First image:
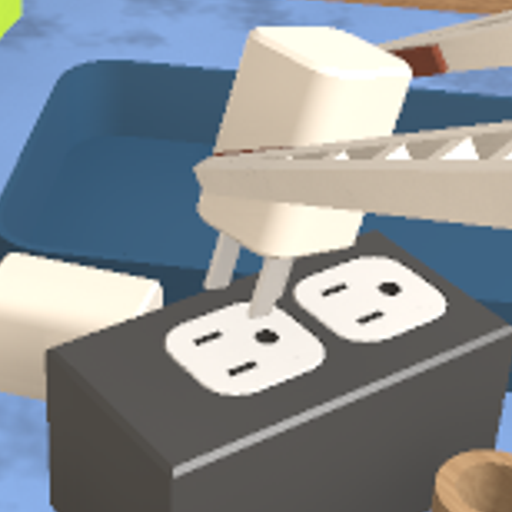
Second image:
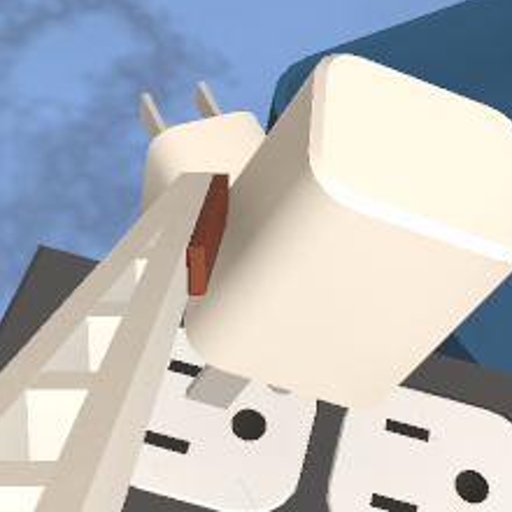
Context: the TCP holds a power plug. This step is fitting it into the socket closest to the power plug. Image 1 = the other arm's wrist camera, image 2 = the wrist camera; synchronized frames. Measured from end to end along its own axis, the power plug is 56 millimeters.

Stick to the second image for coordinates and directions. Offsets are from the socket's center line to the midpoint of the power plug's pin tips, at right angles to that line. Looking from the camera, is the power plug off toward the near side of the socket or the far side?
Far side
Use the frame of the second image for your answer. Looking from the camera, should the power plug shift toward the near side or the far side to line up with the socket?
Near side
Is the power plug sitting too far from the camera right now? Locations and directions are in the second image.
Yes
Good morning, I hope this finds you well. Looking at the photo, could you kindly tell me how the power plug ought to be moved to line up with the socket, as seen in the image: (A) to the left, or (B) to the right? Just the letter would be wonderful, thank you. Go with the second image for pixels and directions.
A
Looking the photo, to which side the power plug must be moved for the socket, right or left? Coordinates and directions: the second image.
Left
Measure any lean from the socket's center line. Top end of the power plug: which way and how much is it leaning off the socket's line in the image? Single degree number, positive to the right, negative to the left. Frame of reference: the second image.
17.1°
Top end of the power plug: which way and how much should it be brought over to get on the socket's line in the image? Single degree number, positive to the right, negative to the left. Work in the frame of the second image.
-17.1°
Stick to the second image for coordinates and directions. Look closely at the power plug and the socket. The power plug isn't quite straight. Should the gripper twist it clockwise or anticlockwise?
clockwise
